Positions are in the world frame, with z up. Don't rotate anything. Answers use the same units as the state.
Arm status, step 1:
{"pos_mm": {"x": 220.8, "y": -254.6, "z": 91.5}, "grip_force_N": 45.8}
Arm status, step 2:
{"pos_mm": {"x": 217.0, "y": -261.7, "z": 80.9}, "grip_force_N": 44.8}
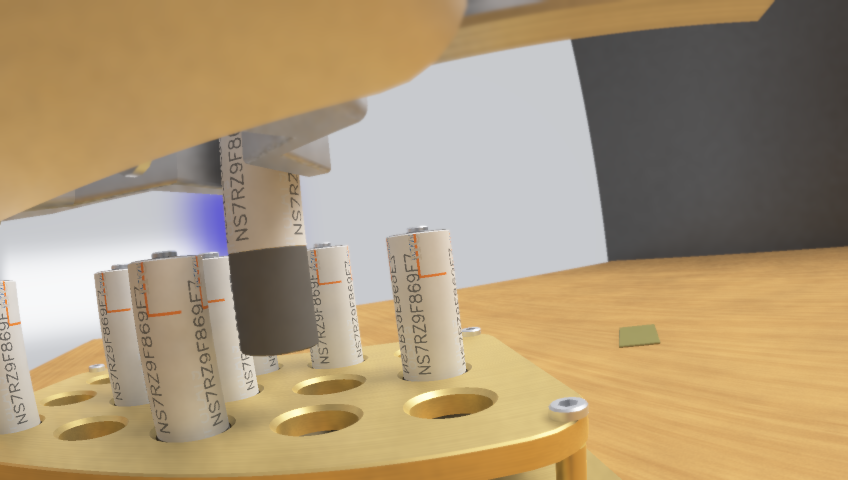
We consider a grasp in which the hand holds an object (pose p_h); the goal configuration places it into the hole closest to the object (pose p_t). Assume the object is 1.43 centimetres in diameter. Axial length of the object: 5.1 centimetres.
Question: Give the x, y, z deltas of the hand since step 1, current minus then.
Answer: {"x": -3.8, "y": -7.1, "z": -10.6}

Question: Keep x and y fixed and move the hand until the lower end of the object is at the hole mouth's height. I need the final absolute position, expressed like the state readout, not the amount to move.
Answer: {"x": 217.0, "y": -261.7, "z": 67.8}

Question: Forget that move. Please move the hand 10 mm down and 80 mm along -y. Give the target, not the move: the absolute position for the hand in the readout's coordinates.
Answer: {"x": 217.0, "y": -341.7, "z": 70.9}
